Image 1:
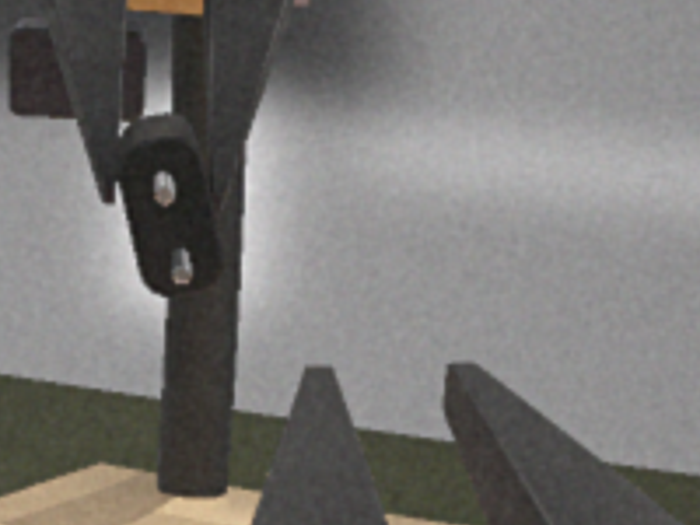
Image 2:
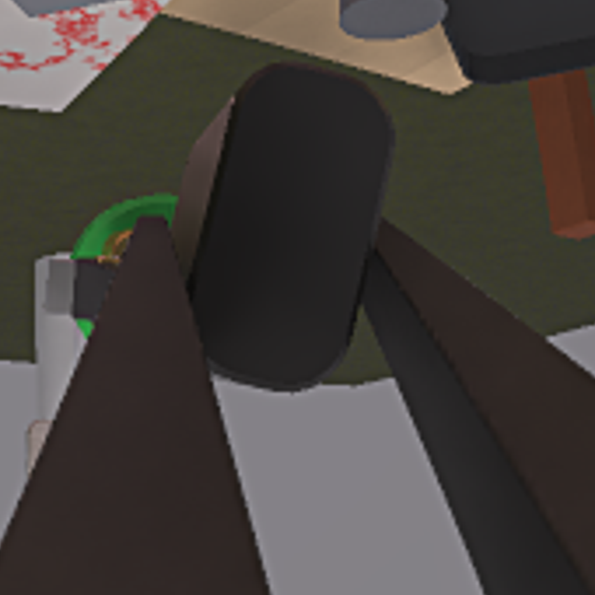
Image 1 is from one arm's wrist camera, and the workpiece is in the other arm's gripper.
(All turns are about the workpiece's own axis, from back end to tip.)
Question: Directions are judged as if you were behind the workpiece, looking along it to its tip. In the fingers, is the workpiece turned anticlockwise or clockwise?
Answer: Clockwise
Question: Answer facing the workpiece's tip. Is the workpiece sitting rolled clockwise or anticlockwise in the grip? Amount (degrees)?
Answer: Anticlockwise, 16°
